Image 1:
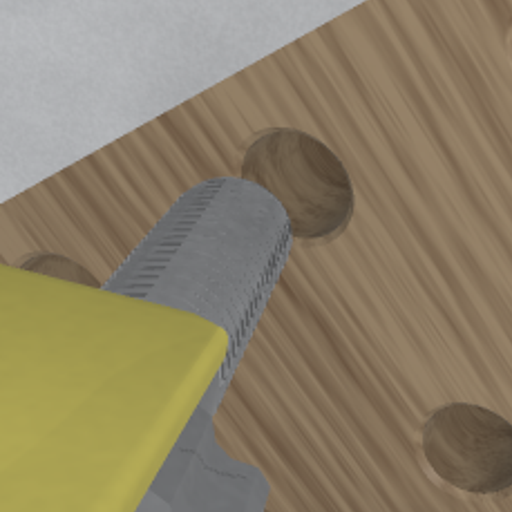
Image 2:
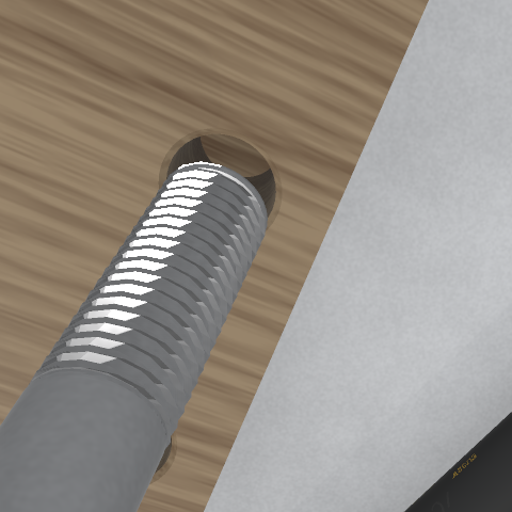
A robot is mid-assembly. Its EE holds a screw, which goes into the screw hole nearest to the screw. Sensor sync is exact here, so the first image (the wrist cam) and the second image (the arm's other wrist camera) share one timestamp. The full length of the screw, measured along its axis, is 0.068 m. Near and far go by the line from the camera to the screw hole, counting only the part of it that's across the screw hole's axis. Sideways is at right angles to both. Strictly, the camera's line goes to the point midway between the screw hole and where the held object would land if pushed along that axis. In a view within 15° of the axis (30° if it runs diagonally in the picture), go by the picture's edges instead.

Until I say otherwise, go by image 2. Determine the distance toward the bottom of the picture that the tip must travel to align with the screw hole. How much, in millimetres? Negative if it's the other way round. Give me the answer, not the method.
0.1
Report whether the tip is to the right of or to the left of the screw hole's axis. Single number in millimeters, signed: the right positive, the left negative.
0.3
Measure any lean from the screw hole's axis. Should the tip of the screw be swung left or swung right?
It should be swung left.
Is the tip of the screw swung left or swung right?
It's swung right.
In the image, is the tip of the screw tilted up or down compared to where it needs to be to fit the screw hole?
up
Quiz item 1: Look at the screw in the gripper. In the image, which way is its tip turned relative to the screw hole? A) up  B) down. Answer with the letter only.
A
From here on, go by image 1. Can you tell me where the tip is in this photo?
[232, 230]
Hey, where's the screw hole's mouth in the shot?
[292, 188]
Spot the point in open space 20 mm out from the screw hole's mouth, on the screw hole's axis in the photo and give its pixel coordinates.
[185, 269]
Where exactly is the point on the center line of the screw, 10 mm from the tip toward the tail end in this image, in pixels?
[210, 264]
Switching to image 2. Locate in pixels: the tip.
[215, 208]
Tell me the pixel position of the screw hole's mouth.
[221, 188]
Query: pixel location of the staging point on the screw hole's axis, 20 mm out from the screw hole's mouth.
[206, 227]
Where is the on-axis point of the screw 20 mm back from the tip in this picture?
[156, 314]
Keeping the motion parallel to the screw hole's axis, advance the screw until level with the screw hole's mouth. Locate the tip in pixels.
[223, 188]
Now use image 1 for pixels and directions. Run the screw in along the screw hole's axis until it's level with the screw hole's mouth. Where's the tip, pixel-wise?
[289, 187]
